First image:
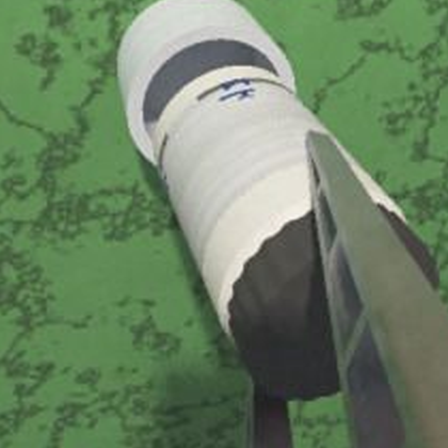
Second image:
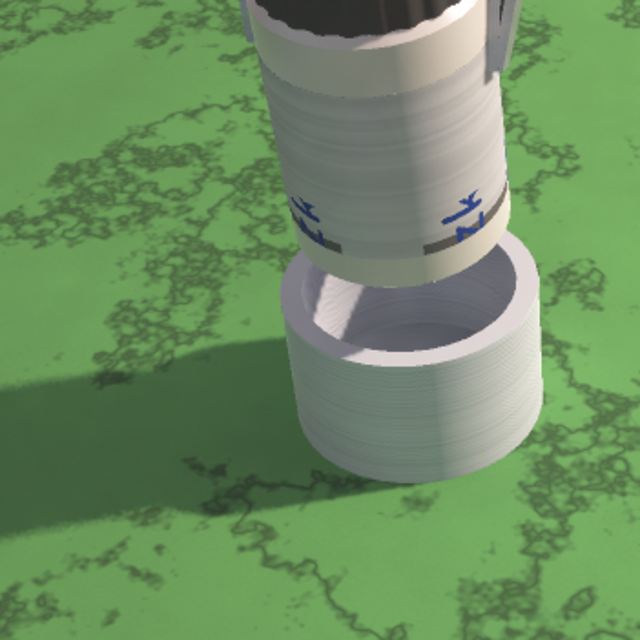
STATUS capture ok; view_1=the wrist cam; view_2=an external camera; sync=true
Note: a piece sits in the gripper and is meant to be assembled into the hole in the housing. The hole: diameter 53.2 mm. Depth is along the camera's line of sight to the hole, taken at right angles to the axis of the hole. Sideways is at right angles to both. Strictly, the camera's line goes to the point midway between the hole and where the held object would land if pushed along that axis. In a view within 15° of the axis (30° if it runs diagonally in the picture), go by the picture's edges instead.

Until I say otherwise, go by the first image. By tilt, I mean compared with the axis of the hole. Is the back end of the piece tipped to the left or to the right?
right
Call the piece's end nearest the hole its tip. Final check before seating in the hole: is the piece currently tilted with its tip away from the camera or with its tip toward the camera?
It is tilted with its tip 3.4° toward the camera.
